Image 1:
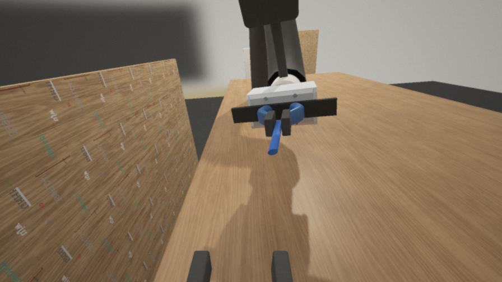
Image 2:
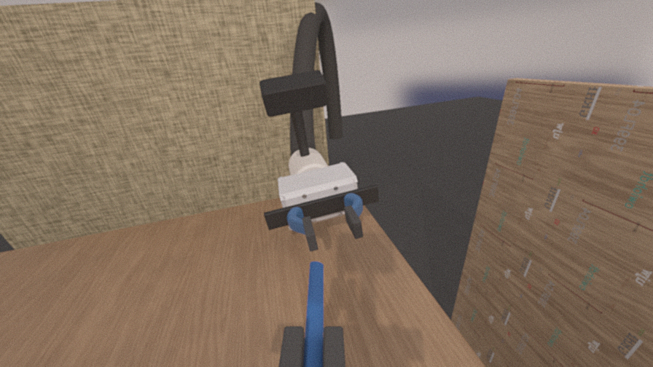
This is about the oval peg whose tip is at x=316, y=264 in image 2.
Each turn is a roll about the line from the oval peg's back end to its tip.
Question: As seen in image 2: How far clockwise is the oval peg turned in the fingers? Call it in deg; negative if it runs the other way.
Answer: +19

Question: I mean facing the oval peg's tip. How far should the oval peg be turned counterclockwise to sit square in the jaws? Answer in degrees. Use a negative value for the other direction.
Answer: -19

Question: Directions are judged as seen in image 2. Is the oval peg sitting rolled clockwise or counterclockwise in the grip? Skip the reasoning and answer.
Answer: clockwise

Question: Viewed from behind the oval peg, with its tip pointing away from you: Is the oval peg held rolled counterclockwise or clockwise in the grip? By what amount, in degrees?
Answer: 19° clockwise
